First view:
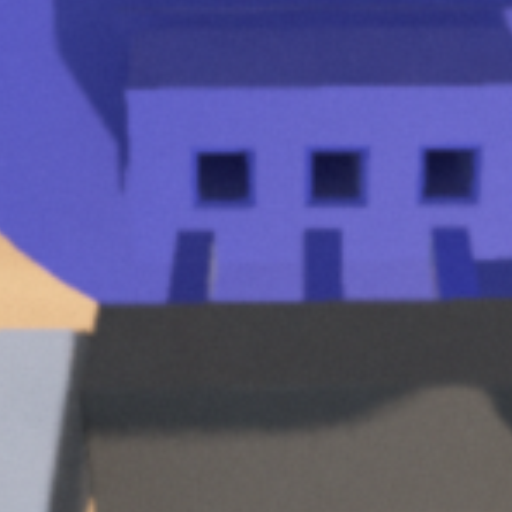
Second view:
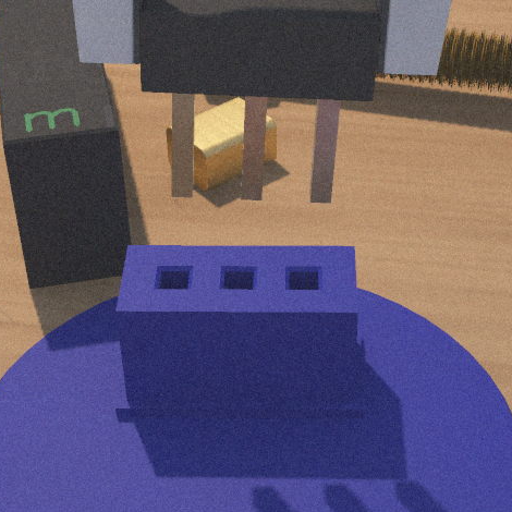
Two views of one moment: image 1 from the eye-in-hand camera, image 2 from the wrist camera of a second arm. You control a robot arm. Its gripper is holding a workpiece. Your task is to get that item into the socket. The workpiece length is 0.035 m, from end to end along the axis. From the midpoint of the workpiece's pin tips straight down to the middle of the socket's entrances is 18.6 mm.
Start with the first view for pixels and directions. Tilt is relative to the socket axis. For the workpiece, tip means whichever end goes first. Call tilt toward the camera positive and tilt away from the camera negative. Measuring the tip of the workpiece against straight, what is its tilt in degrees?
+4°
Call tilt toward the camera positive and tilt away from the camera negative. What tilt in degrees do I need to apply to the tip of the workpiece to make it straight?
-4°
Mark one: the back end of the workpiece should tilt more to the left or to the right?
right
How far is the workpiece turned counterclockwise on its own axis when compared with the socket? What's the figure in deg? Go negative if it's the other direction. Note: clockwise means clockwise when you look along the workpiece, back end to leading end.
+2
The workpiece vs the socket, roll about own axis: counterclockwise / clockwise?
Counterclockwise
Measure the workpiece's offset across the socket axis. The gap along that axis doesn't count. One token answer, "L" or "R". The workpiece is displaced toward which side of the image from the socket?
L
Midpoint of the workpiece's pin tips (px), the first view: (322, 245)
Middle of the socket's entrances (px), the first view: (336, 176)
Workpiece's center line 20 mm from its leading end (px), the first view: (323, 355)
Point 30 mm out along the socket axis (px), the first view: (362, 293)
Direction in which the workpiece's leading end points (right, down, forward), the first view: [0.00, -0.58, 0.82]
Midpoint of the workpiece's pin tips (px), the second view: (251, 194)
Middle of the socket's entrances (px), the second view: (238, 277)
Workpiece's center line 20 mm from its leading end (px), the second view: (256, 89)
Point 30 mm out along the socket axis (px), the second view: (233, 139)
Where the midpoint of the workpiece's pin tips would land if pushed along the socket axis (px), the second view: (253, 277)
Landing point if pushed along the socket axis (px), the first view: (310, 177)
